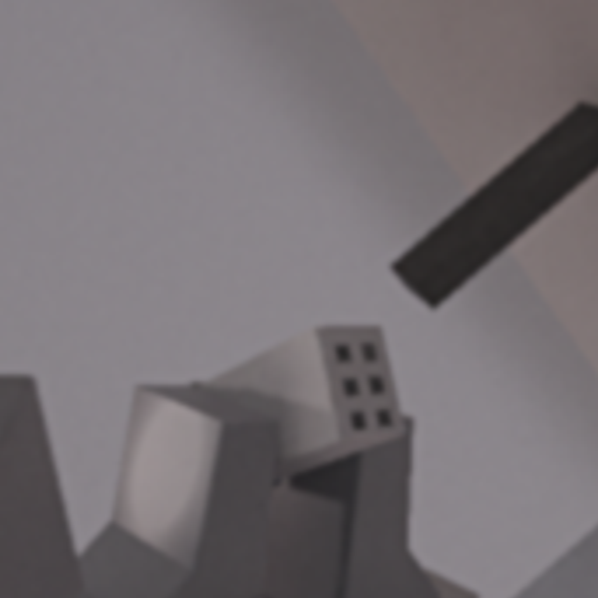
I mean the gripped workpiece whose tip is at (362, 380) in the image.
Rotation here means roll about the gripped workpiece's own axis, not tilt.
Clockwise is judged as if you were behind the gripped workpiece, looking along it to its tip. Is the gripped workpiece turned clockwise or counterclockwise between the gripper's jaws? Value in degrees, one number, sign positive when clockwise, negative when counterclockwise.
4
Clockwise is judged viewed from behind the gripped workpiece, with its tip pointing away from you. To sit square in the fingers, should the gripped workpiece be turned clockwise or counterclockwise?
Counterclockwise
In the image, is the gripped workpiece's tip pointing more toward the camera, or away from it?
Toward
